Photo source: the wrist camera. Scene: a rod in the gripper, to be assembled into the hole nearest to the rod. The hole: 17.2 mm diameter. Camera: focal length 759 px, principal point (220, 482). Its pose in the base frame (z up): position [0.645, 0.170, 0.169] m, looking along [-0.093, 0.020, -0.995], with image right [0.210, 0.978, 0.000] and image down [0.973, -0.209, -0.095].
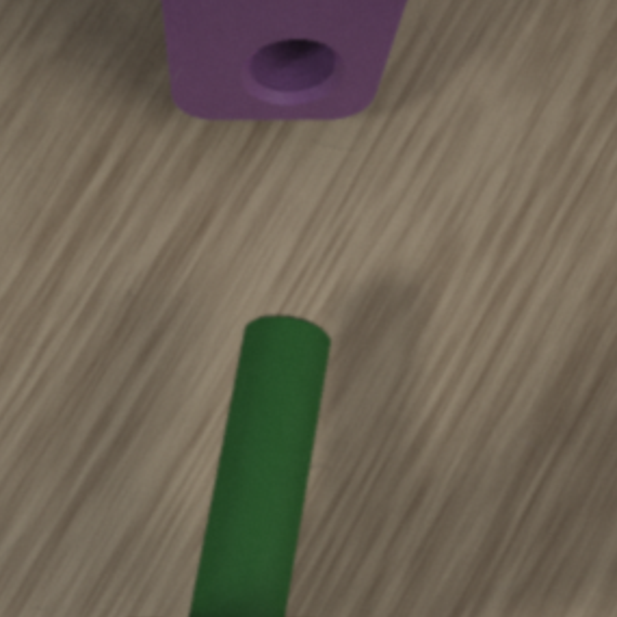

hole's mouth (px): (292, 74)
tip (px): (288, 332)
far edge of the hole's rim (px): (292, 99)
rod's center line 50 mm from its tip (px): (240, 595)
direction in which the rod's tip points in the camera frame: [0.18, -0.96, 0.21]
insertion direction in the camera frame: [0.00, -1.00, 0.10]
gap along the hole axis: 52.8 mm
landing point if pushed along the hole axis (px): (285, 68)
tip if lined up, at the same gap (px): (294, 335)
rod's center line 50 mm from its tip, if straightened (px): (290, 600)
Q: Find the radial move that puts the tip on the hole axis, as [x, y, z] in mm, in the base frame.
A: [0.3, 1.4, -1.6]
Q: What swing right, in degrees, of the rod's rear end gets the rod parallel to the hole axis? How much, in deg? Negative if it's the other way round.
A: 10
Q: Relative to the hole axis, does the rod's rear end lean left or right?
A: left
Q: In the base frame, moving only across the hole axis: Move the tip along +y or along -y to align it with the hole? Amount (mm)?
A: +y, 1.4 mm
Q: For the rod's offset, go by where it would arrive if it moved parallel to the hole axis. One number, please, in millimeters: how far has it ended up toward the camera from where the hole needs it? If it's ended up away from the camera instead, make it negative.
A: +1.8 mm
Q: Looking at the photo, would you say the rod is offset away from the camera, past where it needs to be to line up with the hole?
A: No
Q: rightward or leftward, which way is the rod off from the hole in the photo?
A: leftward
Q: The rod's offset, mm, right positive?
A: -1.3 mm
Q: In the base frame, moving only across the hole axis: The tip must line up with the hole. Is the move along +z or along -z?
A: -z
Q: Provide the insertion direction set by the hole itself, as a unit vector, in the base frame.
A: [-0.98, 0.21, 0.00]
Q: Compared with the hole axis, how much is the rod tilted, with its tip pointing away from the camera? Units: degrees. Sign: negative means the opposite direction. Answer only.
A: 8
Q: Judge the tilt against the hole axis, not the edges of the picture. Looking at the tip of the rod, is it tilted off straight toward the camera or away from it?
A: Away
